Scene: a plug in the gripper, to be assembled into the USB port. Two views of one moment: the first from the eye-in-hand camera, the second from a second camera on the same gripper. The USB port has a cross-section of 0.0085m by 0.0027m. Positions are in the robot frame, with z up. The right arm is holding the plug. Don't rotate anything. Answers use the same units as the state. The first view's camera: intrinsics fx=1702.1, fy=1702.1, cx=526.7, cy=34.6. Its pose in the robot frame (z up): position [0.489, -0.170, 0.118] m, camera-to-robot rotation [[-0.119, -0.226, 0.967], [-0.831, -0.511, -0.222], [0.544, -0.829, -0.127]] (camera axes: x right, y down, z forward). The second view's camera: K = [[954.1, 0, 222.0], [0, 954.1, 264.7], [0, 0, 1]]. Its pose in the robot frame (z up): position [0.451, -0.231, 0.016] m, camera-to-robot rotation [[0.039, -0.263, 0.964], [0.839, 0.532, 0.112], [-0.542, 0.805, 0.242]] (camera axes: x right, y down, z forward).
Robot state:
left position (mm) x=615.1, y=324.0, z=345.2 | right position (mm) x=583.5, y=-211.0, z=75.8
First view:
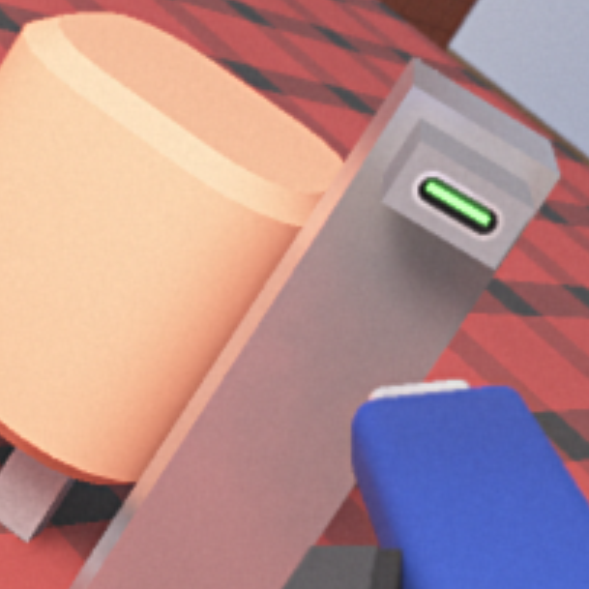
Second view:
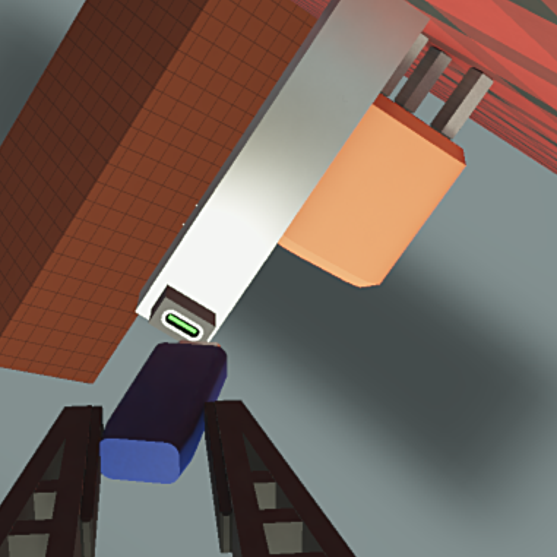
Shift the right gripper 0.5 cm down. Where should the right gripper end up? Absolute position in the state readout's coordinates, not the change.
x=583.5, y=-211.0, z=70.8
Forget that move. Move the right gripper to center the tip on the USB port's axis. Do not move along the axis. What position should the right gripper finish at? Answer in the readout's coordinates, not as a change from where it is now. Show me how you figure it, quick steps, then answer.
Now at x=583.5, y=-211.0, z=75.8
Move by x=0.0, y=0.5, z=7.8
x: 583.5 + 0.0 = 583.5
y: -211.0 + 0.5 = -210.5
z: 75.8 + 7.8 = 83.6
Final answer: x=583.5, y=-210.5, z=83.6
